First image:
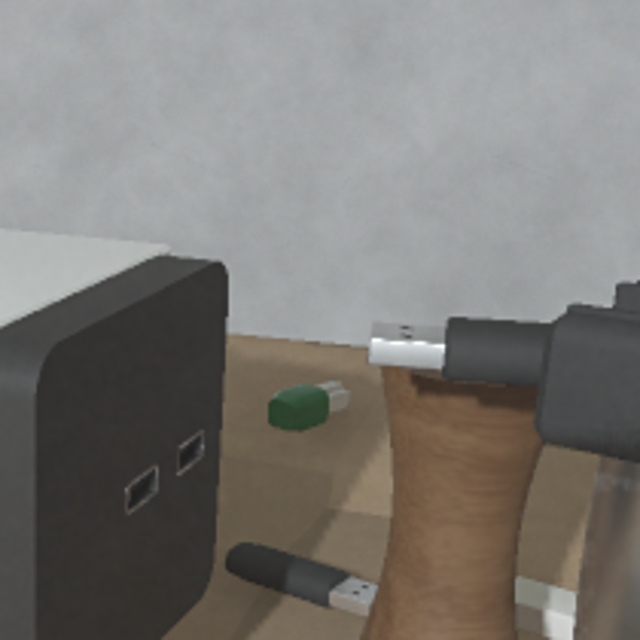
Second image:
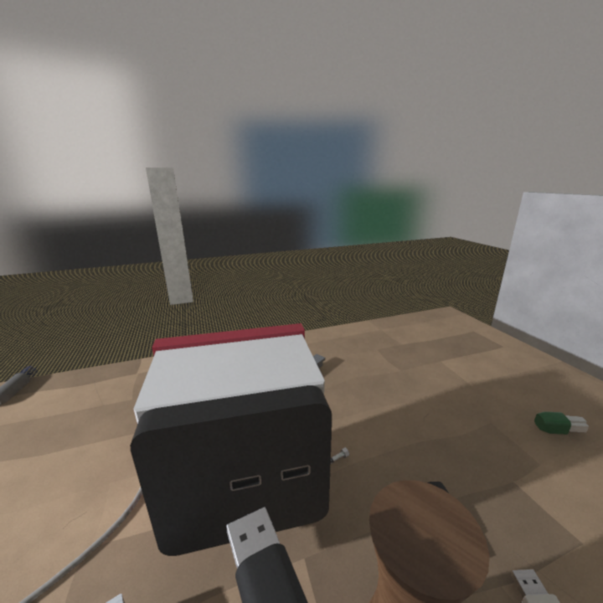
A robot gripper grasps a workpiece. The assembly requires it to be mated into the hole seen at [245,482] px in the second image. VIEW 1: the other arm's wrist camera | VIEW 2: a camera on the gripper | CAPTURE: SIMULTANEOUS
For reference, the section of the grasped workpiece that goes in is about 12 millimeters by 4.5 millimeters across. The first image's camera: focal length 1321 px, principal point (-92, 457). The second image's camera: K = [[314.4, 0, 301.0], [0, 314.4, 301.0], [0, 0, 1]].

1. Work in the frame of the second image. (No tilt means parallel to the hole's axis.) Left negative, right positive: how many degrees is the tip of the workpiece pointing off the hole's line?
-14°
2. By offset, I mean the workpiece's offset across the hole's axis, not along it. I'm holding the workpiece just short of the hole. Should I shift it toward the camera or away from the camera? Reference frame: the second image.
I should shift it away from the camera.
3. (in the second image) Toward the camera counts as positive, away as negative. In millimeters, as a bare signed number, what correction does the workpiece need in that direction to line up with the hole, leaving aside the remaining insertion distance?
-35.3
